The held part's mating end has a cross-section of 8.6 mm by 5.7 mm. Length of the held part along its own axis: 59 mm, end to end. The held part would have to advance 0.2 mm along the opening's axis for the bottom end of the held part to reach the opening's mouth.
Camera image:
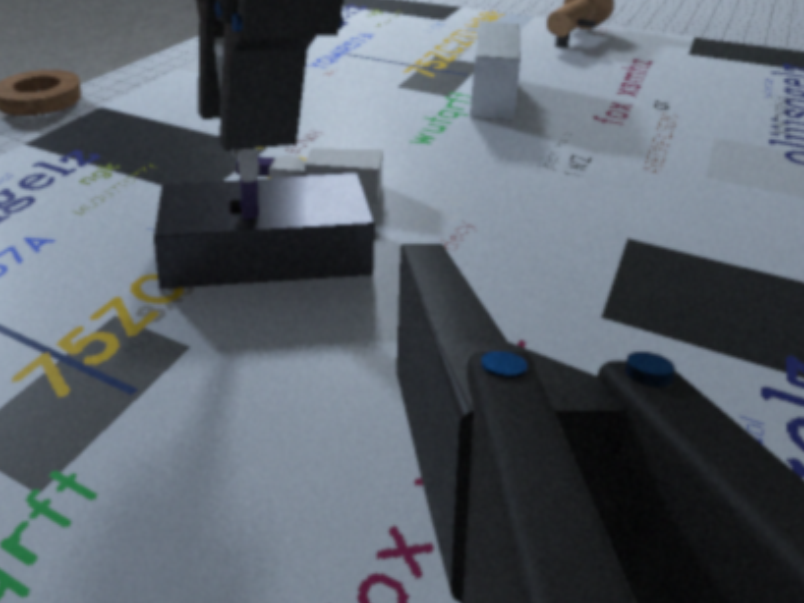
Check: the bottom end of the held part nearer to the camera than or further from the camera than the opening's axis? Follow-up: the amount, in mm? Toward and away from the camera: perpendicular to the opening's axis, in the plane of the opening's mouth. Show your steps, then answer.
Lower end at (250, 211), opening at (240, 206)
Gap along the axis ≈ 0.2 mm
Pushed straight in, it lands at (250, 212)
Its miss has a component of 6.4 px nearer to the camera
Scale that way ≈ 1.52 px/mm
Offset = 6.4 / 1.52 = 4.2 mm
Answer: Nearer, 4.2 mm
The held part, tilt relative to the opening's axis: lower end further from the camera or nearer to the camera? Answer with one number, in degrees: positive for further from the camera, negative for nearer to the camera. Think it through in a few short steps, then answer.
If it were straight, the held part would be seen about 59° from end-on
It's seen about 58° from end-on
Its top leans 59 - 58 = 1° nearer to the camera, so its lower end points further from the camera
Answer: 1
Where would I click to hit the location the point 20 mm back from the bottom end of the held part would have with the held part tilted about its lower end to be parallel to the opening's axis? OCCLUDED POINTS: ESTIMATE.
(247, 158)
